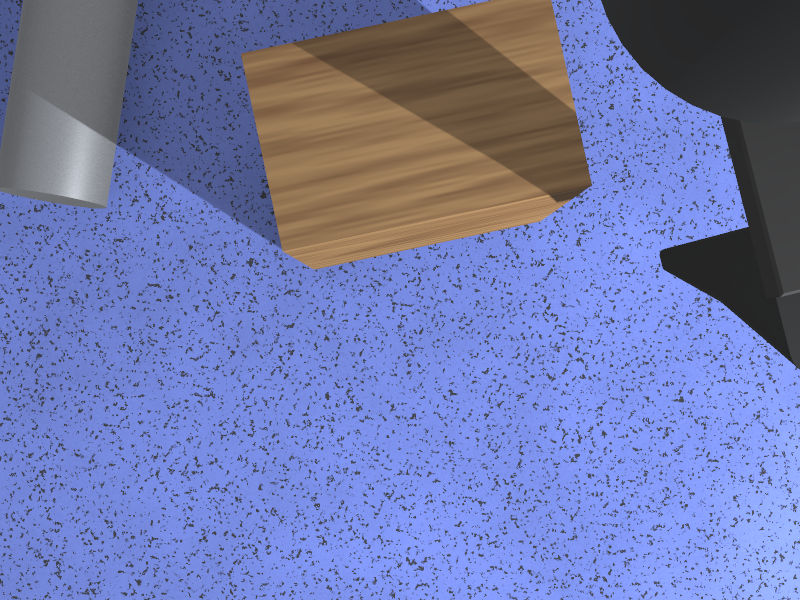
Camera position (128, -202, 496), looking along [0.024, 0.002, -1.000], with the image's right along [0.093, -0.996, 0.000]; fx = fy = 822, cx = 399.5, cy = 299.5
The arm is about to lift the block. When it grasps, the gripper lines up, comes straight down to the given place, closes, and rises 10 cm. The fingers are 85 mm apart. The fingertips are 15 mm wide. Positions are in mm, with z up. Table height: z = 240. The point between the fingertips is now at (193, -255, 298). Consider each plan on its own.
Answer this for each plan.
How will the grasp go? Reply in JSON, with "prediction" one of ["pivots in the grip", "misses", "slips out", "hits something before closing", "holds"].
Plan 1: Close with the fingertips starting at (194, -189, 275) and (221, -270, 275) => {"prediction": "hits something before closing"}
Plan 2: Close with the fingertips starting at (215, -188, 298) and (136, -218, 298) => {"prediction": "holds"}
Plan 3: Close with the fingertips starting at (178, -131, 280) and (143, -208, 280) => {"prediction": "slips out"}
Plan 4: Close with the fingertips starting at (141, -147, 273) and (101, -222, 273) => {"prediction": "misses"}
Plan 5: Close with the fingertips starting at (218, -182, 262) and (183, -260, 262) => {"prediction": "slips out"}
